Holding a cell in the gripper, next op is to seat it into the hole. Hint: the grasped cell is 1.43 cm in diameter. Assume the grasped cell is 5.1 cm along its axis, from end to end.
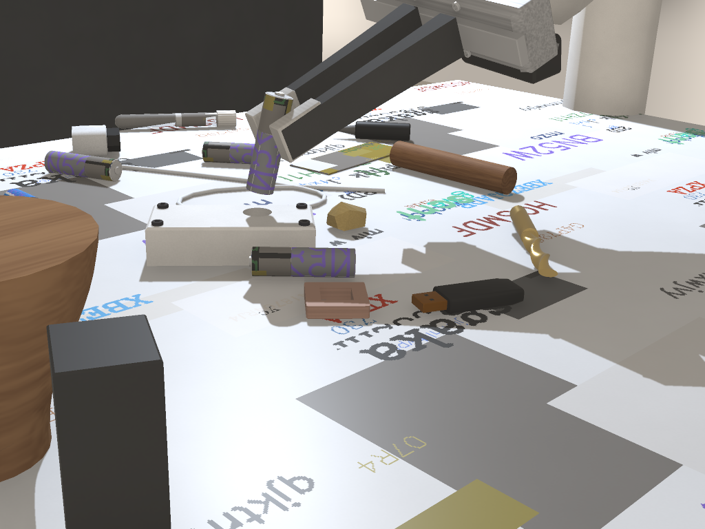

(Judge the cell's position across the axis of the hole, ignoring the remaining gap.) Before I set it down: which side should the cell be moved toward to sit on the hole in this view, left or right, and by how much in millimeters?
Left, 1.2 millimeters

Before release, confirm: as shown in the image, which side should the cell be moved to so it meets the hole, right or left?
Left

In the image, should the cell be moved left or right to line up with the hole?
Left

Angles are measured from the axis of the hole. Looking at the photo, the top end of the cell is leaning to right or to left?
right

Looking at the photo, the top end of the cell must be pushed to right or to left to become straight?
left

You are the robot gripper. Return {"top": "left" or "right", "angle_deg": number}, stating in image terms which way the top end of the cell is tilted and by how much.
{"top": "right", "angle_deg": 12}
